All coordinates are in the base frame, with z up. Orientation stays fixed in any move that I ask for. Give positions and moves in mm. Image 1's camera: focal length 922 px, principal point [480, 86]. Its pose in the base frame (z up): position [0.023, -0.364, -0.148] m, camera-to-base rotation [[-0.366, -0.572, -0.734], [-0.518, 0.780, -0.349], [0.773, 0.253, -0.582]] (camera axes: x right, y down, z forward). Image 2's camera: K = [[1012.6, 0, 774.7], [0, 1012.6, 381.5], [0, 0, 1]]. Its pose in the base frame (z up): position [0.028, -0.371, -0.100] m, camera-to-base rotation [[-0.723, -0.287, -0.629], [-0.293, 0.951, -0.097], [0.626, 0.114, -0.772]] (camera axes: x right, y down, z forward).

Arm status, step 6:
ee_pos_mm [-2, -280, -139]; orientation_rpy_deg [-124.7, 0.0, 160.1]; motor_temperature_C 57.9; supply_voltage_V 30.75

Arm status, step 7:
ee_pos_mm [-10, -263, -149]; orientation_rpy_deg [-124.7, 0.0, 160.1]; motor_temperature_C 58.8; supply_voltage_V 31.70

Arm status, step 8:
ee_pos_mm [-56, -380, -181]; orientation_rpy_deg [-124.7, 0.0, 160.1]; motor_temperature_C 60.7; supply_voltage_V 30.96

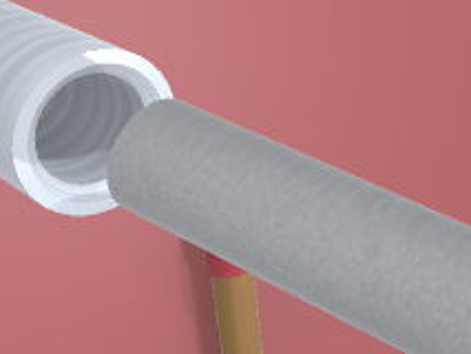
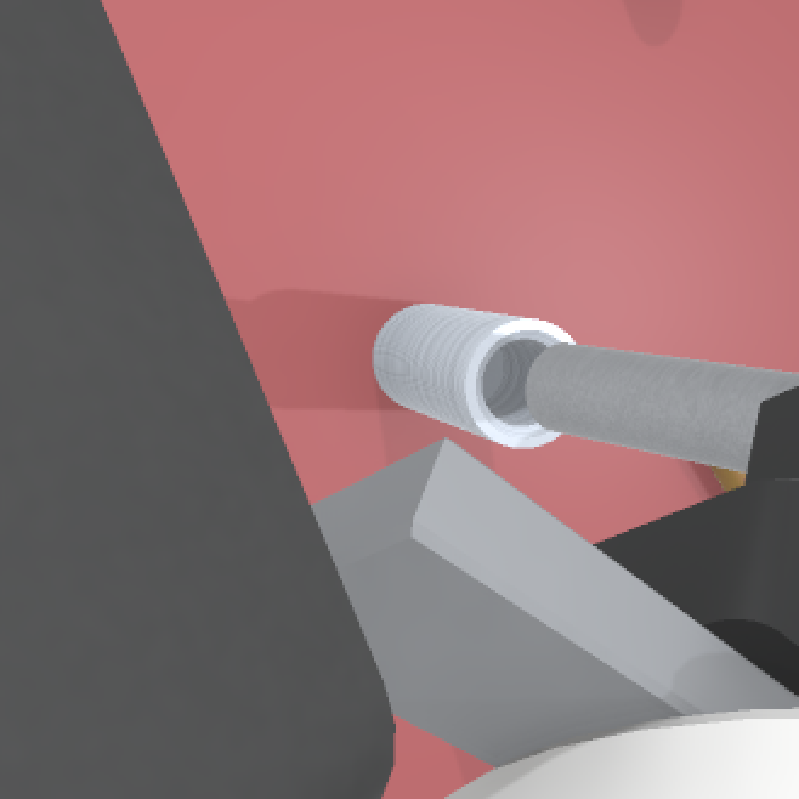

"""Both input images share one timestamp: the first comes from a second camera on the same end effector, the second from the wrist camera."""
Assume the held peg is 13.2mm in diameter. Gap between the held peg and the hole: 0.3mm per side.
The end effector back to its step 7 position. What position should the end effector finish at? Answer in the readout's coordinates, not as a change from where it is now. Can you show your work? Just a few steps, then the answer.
Now at [-56, -380, -181]
Move by [46, 117, 32]
x: -56 + 46 = -10
y: -380 + 117 = -263
z: -181 + 32 = -149
Answer: [-10, -263, -149]
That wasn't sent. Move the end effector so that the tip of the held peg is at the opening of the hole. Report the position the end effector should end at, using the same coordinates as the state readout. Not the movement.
[-56, -379, -191]
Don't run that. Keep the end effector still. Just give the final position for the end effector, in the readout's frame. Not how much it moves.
[-56, -380, -181]
